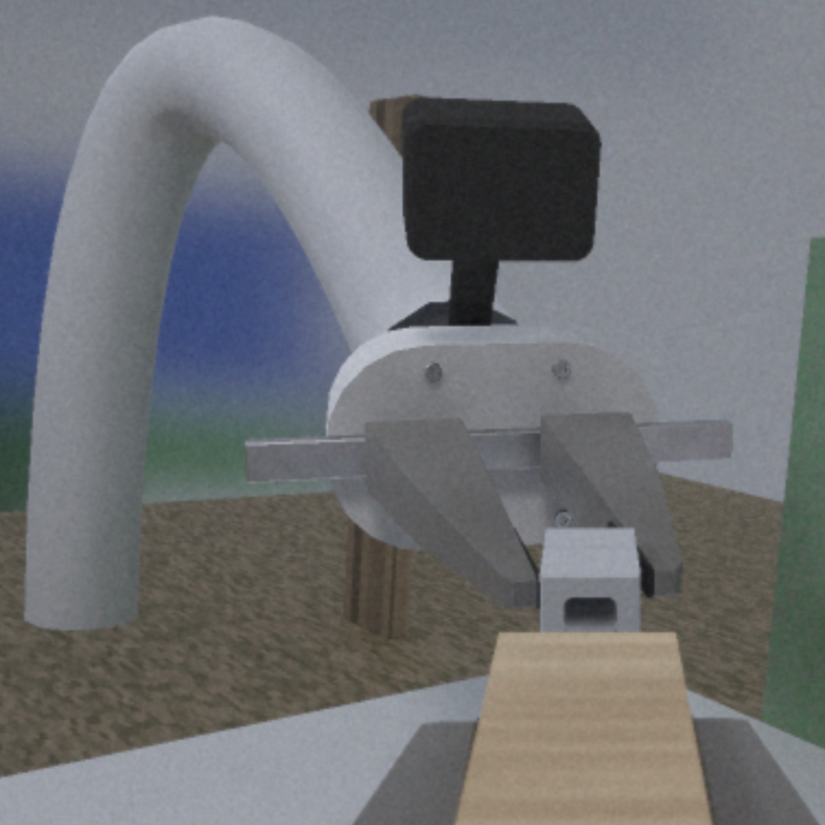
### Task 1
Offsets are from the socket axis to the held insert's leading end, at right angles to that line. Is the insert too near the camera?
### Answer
Yes

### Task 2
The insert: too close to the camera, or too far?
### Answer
Too close
